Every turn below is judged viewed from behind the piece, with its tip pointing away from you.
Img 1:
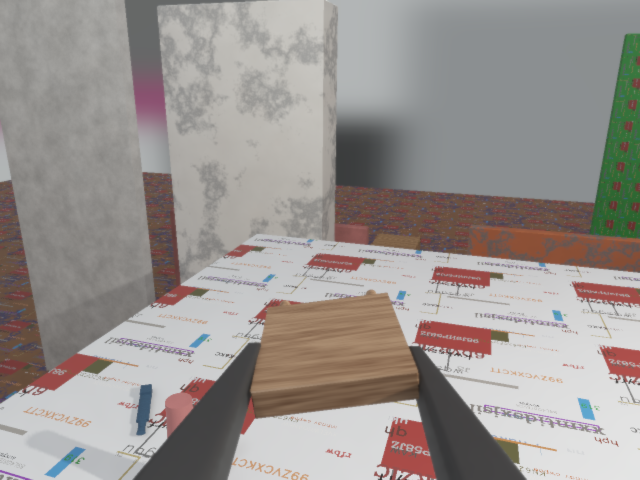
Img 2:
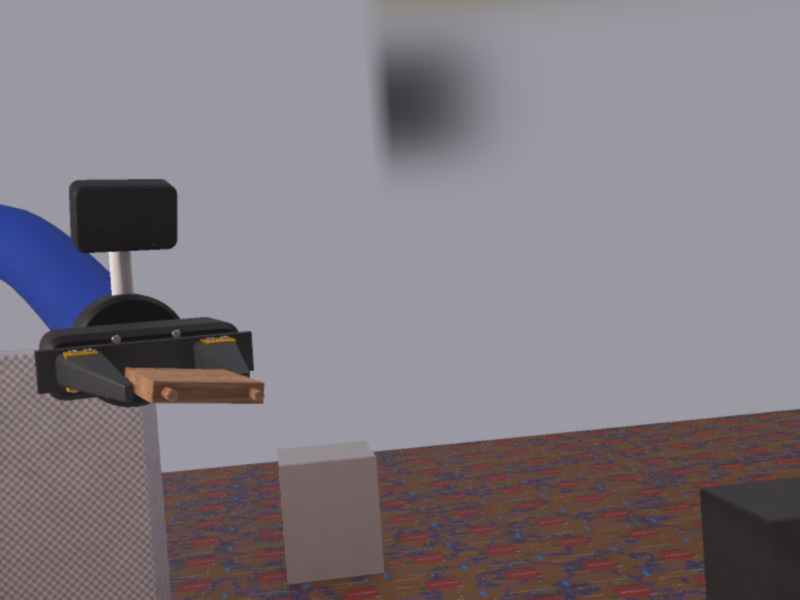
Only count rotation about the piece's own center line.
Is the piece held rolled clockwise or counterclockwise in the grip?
Counterclockwise
